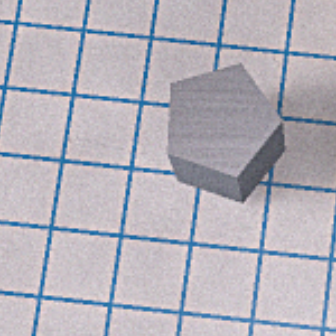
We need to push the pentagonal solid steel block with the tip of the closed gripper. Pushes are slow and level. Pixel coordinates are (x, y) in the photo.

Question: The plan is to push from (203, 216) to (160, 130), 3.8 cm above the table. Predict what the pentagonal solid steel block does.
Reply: It slides, and turns clockwise by about 35° (seen from above).
